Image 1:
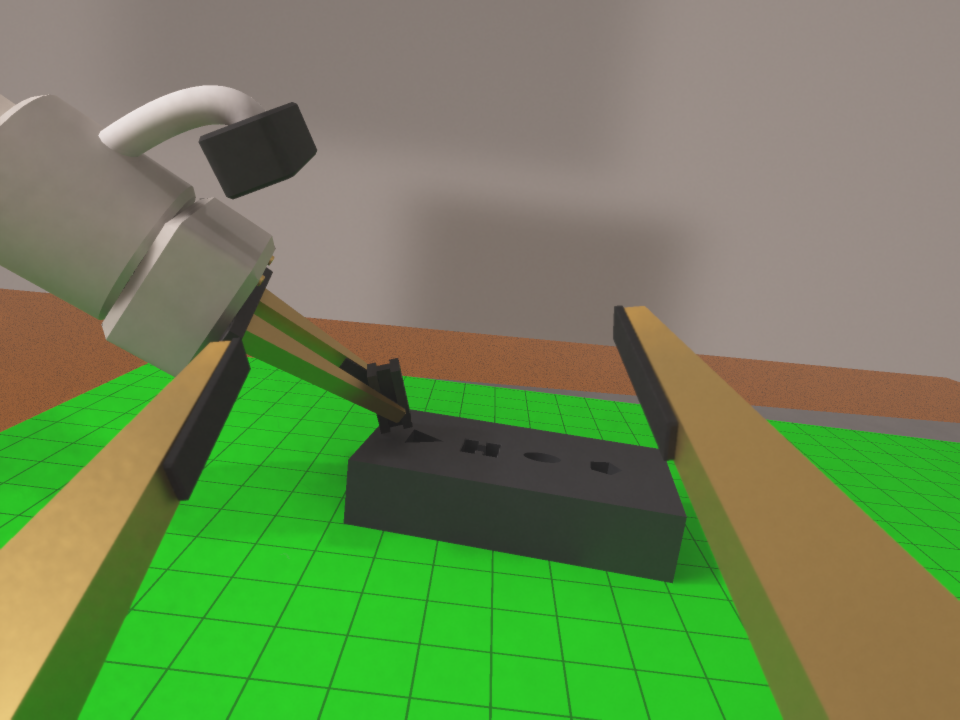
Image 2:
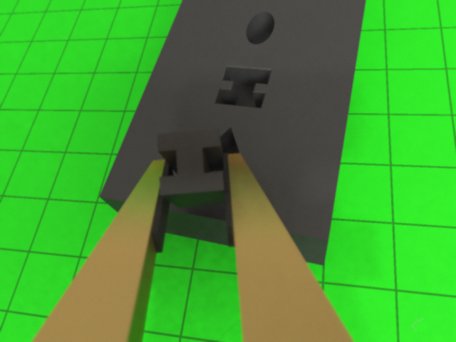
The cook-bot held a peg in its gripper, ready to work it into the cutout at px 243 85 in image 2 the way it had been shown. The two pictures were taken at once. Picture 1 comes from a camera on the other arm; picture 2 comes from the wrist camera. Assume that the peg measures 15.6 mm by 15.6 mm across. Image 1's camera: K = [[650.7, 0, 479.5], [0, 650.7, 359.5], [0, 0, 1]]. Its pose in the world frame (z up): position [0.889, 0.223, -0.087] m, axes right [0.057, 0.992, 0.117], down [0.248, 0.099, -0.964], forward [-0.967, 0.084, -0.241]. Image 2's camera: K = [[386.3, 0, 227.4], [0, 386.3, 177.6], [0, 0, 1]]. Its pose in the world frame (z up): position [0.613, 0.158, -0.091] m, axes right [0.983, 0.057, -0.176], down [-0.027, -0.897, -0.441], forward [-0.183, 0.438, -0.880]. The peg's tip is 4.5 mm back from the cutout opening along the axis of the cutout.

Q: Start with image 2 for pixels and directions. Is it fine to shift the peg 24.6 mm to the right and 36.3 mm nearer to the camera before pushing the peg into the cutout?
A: Not yet. That move goes the wrong way. Swing the peg's upper end 4° to the left and 18° further from the camera, pivoting on its lower end. Turn it 18° clockwise, as seen from its upper end. Shift the peg 24.6 mm to the right and 36.3 mm further from the camera. Then push it straight in.
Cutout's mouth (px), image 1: (480, 447)
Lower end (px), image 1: (396, 422)
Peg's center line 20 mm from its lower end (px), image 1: (387, 387)
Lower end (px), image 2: (201, 182)
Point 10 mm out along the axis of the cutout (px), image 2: (239, 67)
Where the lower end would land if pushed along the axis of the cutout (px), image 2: (204, 188)
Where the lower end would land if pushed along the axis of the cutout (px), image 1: (395, 431)

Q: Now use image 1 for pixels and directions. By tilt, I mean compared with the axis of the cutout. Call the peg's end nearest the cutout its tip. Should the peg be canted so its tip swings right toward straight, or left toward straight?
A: Left
